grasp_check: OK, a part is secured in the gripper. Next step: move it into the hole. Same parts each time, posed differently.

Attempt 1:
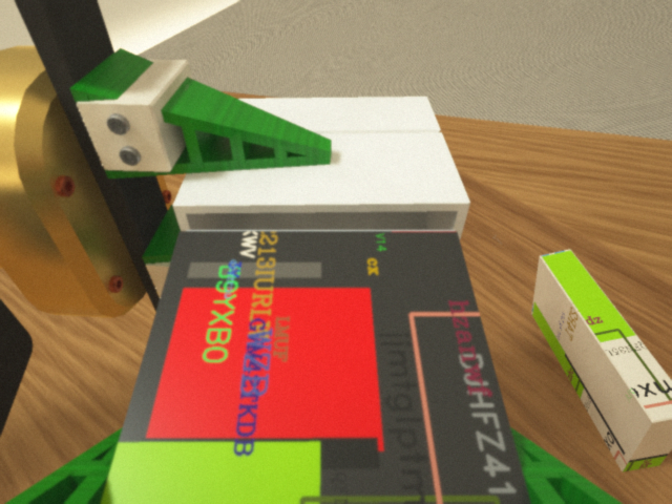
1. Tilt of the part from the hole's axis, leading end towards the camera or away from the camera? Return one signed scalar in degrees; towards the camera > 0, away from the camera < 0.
+7
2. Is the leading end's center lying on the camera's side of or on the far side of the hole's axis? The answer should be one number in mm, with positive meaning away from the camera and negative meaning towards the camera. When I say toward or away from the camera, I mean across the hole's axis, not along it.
-2.5
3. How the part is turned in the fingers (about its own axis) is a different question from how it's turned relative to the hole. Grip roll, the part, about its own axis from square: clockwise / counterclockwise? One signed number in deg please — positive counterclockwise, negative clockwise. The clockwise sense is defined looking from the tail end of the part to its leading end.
0
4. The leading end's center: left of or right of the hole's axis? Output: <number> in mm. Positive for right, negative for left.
-0.8
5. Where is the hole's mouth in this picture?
[322, 247]

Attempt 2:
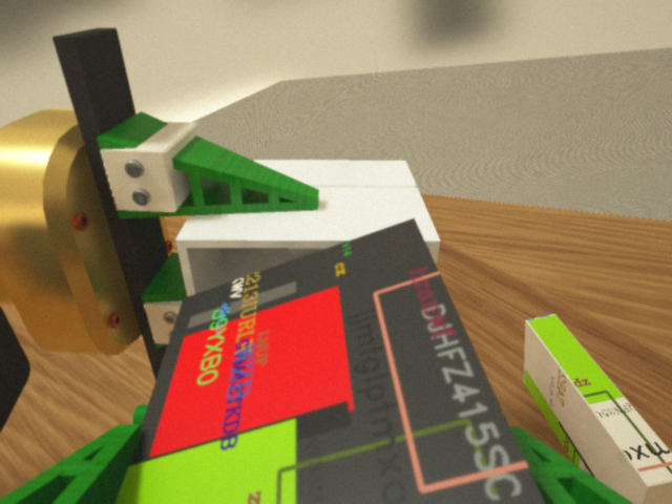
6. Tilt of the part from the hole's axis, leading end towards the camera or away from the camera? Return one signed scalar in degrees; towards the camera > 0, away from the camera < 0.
+2
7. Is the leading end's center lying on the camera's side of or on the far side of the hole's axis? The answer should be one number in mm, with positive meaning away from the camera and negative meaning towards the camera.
-3.9
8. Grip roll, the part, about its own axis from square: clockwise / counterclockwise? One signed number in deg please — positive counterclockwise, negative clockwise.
+21
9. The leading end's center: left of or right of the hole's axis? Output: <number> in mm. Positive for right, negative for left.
+0.1
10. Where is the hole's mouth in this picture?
[308, 283]

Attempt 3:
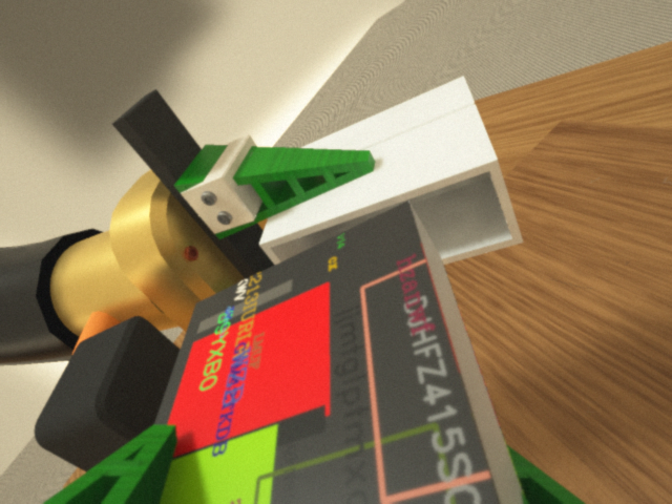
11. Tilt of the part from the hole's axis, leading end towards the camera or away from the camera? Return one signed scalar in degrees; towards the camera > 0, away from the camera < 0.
-4
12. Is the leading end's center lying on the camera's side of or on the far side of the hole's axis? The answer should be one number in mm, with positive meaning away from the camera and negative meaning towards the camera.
-0.1
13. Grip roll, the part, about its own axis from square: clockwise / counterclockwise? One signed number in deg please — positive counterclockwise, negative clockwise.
+31
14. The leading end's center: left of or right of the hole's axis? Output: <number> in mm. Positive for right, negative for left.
-17.8
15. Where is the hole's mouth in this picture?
[385, 243]

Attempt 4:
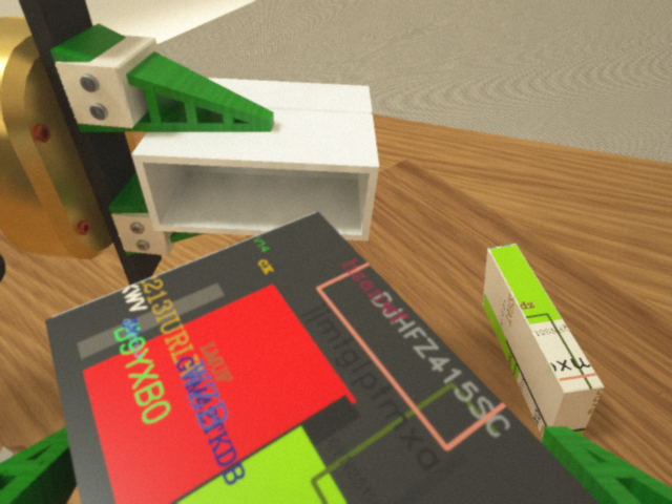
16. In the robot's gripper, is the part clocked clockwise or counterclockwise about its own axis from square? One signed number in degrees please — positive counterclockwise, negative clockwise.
-1
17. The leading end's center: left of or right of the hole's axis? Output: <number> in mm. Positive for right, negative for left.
-7.3
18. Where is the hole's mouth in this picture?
[258, 200]

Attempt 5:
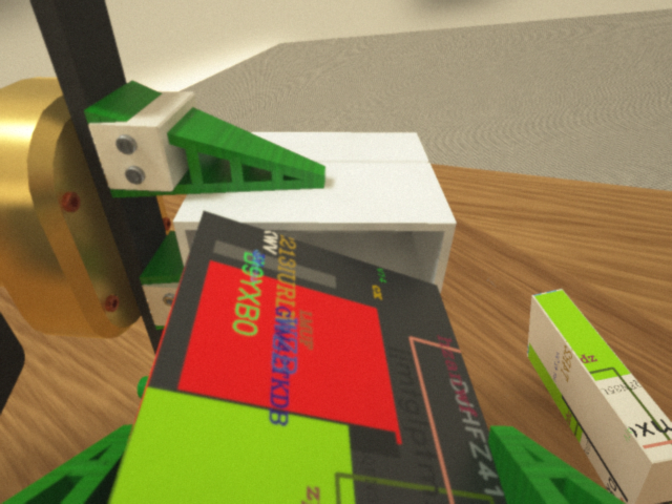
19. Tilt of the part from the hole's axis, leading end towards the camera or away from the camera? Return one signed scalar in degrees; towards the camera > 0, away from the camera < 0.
+2
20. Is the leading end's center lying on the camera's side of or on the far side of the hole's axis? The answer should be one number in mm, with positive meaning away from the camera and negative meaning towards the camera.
-0.2
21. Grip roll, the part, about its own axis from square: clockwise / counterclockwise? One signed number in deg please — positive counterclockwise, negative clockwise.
-24
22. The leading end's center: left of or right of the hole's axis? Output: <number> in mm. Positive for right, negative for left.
-0.4
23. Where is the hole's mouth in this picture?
[315, 266]
